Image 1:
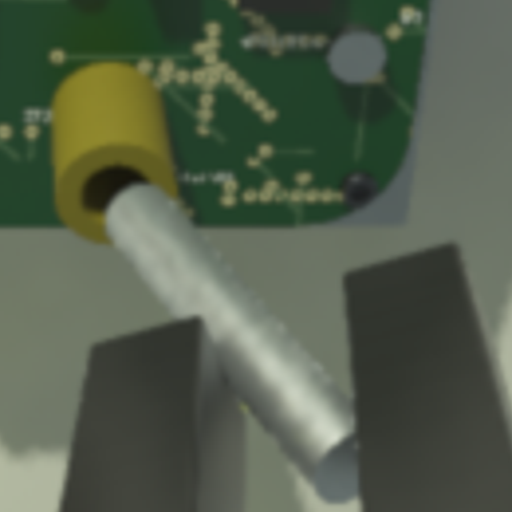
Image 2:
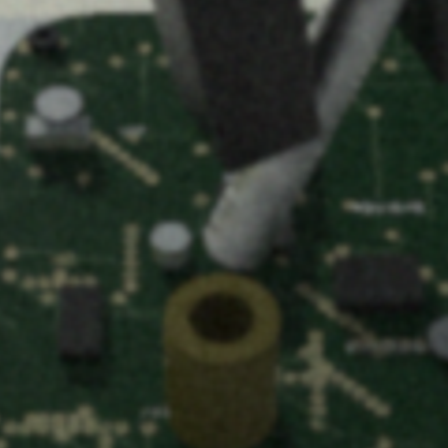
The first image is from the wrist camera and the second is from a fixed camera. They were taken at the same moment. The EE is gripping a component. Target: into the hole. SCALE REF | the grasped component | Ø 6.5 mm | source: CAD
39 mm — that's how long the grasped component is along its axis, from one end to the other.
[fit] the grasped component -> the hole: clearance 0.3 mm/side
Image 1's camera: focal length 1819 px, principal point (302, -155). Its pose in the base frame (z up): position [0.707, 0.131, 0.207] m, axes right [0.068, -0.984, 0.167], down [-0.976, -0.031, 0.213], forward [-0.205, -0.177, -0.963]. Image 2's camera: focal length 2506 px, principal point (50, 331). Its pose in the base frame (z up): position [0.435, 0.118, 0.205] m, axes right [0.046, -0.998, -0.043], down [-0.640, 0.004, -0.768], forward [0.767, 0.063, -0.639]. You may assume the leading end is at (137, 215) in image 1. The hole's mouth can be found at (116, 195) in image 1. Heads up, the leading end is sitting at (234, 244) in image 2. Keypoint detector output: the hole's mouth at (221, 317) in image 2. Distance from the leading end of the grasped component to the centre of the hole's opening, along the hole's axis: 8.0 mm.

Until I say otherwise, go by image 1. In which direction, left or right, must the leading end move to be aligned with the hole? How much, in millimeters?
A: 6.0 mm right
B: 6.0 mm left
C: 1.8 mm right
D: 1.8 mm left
D

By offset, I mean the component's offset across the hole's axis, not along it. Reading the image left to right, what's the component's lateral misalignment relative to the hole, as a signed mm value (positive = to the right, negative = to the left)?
+1.8 mm

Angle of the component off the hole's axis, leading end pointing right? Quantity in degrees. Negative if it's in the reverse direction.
-21

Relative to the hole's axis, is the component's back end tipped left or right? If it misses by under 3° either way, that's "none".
right

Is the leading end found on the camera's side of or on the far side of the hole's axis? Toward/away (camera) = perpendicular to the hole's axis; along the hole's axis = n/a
camera's side

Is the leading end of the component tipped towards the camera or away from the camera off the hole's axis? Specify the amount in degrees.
0°

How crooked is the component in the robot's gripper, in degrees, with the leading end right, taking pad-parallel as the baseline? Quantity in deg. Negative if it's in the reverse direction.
-27
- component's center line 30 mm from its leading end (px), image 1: (293, 399)
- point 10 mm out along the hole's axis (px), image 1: (122, 256)
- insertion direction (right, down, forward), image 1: [-0.15, -0.39, 0.91]
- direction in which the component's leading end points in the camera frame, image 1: [-0.49, -0.33, 0.81]
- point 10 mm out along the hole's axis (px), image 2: (221, 254)
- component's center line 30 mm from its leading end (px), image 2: (348, 30)
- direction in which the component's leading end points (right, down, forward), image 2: [-0.30, 0.64, 0.71]
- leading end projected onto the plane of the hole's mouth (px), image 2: (234, 295)
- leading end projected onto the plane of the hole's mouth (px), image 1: (131, 168)
